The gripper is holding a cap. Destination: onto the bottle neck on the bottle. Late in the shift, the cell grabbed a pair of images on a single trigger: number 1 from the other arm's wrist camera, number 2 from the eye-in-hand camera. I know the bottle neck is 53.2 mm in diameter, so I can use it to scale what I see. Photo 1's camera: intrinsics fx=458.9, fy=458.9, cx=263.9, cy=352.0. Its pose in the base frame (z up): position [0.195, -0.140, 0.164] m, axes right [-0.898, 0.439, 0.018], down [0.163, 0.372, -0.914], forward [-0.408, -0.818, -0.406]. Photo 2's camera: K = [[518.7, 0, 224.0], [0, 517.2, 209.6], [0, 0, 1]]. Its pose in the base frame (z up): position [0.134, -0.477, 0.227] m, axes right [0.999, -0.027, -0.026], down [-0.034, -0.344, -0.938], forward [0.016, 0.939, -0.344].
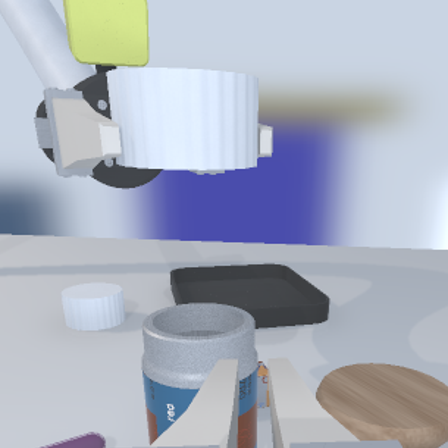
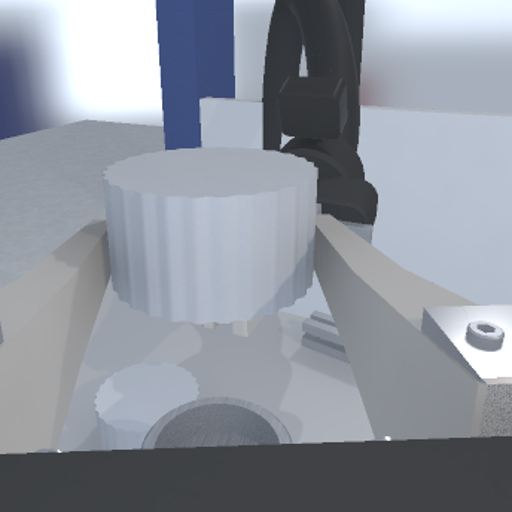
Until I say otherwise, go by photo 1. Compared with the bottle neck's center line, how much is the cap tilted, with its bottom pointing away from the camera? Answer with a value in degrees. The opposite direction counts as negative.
2
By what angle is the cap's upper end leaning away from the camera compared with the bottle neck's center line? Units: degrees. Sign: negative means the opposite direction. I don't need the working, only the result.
-2
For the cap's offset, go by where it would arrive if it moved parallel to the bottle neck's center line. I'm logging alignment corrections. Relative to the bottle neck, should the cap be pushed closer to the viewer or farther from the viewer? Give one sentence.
It should be pushed closer to the viewer.
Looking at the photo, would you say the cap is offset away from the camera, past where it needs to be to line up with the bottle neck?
Yes
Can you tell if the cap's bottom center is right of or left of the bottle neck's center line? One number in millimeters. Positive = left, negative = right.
2
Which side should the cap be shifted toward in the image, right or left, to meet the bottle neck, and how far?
Right, 2 mm
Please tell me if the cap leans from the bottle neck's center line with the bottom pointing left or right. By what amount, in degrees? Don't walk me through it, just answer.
0°
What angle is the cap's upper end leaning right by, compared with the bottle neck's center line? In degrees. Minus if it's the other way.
0
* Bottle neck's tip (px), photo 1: [199, 319]
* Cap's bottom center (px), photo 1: [188, 164]
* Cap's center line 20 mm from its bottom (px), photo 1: [185, 110]
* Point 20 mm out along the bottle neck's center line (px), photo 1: [197, 278]
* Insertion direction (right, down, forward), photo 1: [-0.02, 0.91, 0.41]
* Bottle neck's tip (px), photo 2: [216, 447]
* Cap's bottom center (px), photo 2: [212, 272]
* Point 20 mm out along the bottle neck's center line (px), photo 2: [215, 400]
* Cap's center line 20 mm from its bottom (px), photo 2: [211, 208]
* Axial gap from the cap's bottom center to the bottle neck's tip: 69 mm
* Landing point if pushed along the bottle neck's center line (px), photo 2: [219, 453]
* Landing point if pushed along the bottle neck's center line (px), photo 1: [195, 317]
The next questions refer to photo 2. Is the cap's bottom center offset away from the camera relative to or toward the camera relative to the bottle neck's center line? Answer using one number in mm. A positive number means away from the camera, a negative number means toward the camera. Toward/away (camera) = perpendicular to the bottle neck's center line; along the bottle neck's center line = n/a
-3
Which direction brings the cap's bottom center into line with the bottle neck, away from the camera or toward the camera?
Away
